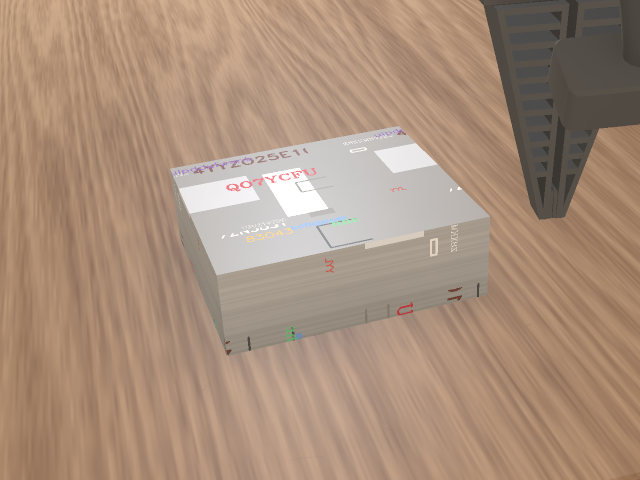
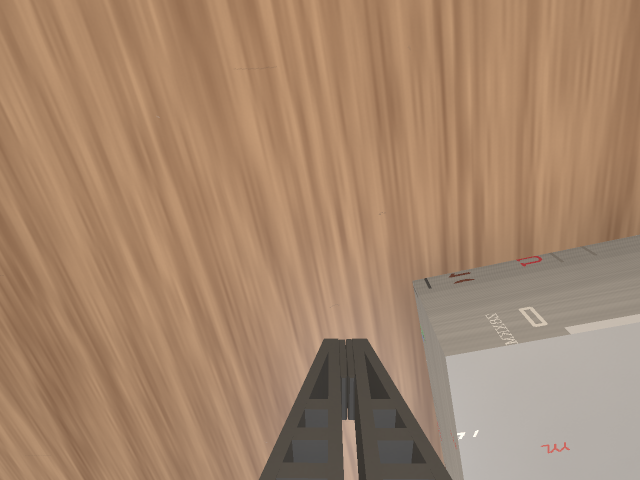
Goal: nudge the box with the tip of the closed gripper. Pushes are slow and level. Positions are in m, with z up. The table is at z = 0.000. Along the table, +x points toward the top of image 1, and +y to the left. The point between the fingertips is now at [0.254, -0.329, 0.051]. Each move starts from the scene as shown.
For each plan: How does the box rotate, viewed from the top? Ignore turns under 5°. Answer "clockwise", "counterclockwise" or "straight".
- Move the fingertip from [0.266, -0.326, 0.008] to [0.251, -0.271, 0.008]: clockwise
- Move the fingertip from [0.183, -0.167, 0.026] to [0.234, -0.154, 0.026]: clockwise
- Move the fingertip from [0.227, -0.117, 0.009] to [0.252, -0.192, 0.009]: counterclockwise
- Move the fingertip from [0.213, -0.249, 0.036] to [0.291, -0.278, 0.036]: counterclockwise
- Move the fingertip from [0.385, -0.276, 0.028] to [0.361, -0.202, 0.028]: counterclockwise
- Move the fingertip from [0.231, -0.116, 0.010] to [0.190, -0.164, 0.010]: counterclockwise
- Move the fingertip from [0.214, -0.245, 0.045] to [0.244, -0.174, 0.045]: clockwise
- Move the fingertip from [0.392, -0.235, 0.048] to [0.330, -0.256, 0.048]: clockwise
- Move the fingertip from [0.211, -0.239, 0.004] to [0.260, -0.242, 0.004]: counterclockwise
